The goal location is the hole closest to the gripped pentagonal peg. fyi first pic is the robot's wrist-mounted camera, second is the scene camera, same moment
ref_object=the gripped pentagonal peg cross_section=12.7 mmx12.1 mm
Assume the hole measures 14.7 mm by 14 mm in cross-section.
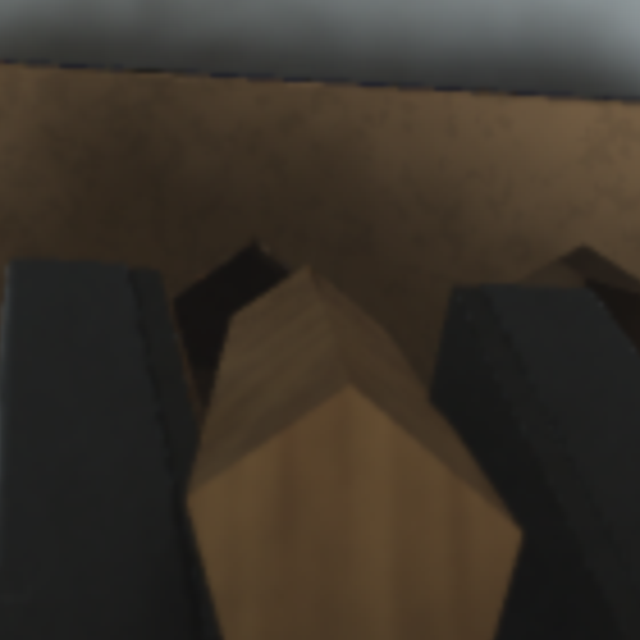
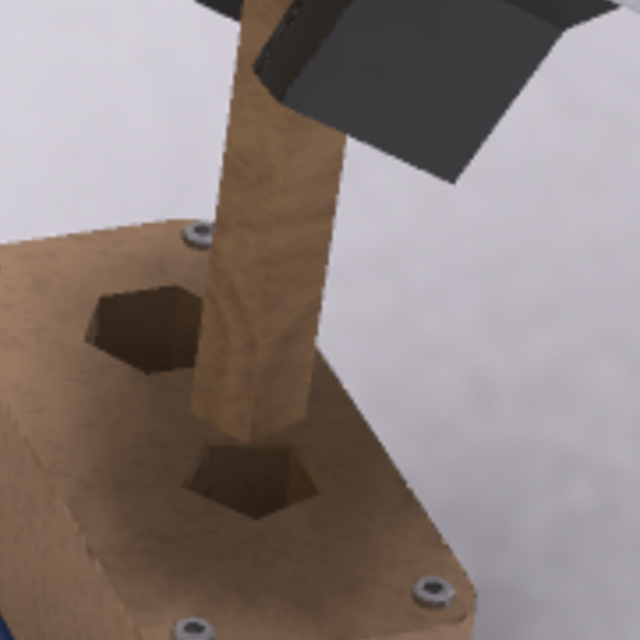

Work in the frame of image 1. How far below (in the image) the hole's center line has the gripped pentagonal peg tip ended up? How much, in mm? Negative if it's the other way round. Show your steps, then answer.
Leading end at [307, 348], hole at [253, 334]
Gap along the axis ≈ 7.6 mm
Pushed straight in, it lands at [291, 336]
Its miss has a component of 2.4 px toward the bottom of the picture
Scale that way ≈ 12.08 px/mm
Offset = 2.4 / 12.08 = 0.2 mm
=> 0.2
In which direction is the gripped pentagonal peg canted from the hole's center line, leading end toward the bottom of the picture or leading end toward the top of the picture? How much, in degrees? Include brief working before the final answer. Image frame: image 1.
Leading end at [307, 348]
50 mm back along its center line: [326, 443]
If it were straight, that would be at [477, 478]
The difference has a component of 31.9 px toward the top of the picture
At about 19.71 px/mm, that's 31.9 / 19.71 = 1.6 mm
Its tail end leans asin(1.6 / 50) = 2° that way, so its leading end points toward the bottom of the picture
=> down, 2°
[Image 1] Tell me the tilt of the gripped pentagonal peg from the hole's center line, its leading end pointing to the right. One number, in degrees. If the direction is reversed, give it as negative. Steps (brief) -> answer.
Leading end at [307, 348]
50 mm back along its center line: [326, 443]
If it were straight, that would be at [477, 478]
The difference has a component of 146.4 px to the left
At about 17.9 px/mm, that's 146.4 / 17.9 = 8.2 mm
Its tail end leans asin(8.2 / 50) = 9° that way, so its leading end points to the right
=> 9
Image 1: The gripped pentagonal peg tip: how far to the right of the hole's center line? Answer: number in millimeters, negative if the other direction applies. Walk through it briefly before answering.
Leading end at [307, 348], hole at [253, 334]
Gap along the axis ≈ 7.6 mm
Pushed straight in, it lands at [291, 336]
Its miss has a component of 37.9 px to the right
Scale that way ≈ 11.19 px/mm
Offset = 37.9 / 11.19 = 3.4 mm
=> 3.4
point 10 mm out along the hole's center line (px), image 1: [272, 350]
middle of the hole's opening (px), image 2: [252, 475]
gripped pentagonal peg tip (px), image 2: [246, 402]
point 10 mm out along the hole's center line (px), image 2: [259, 400]
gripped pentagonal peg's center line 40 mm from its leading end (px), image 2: [285, 129]
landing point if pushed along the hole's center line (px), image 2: [242, 458]
